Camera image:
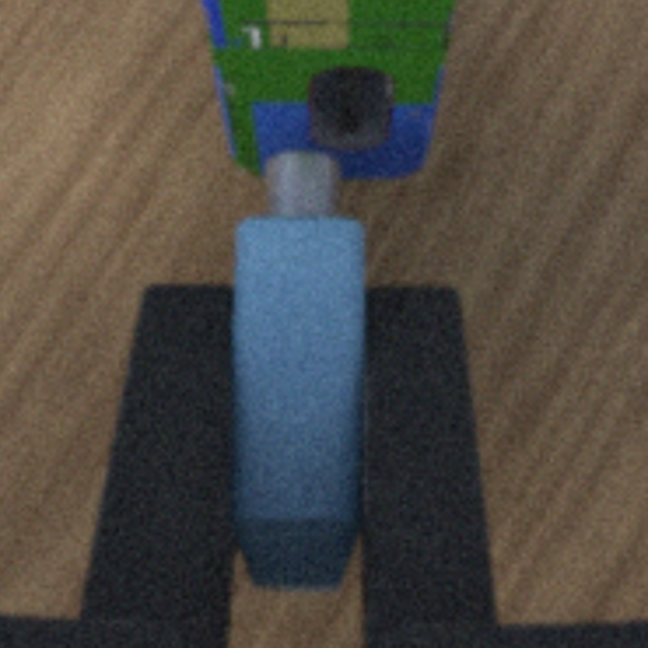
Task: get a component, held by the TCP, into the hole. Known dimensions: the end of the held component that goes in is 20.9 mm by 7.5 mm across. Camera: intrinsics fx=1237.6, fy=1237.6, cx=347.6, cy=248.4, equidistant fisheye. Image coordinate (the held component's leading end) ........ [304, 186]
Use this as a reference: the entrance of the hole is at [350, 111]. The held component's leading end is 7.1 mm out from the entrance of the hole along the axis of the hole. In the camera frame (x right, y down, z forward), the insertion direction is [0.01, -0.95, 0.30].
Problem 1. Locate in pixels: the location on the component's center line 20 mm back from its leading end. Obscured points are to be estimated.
[301, 365]
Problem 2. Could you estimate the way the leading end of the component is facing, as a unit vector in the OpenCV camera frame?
[0.01, -0.95, 0.30]
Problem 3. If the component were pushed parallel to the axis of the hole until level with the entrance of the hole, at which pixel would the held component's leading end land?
[305, 126]
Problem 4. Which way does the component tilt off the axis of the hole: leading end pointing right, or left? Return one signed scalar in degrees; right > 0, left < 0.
0
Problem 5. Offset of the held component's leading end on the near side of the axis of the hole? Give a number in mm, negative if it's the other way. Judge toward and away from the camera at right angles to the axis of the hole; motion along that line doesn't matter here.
-4.3
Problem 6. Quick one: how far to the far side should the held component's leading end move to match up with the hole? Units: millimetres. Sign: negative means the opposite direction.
-4.3
